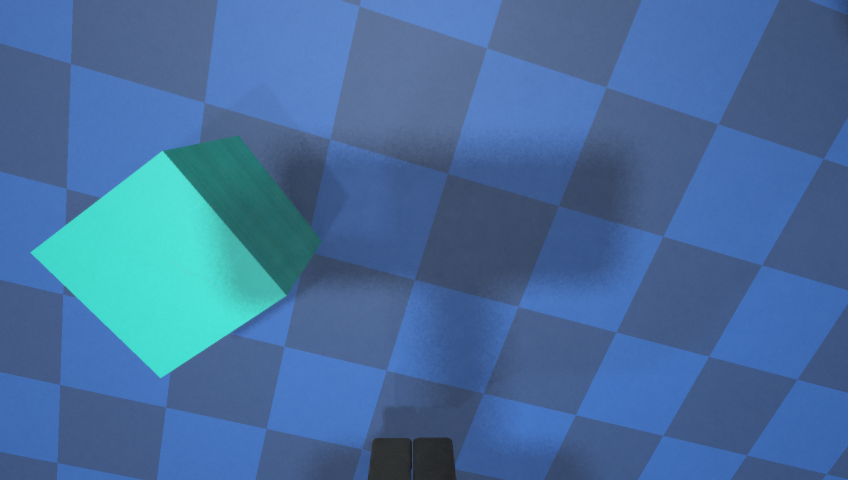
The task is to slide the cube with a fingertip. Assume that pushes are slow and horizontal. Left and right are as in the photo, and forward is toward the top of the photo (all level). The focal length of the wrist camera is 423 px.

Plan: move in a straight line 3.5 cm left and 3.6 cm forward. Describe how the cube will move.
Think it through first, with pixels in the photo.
The push goes from [412, 457] to [218, 307].
In the photo, it goes mostly left.
The center of mass is at [203, 245]. Projected to the push's height, it's at [196, 250].
The push's line passes below the center of mass.
Pushing left, below the center of mass, turns it clockwise.
Answer: It slides, and turns clockwise by about 30° (seen from above).

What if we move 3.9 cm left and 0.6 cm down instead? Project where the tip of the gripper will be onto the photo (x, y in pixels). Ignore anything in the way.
[238, 439]
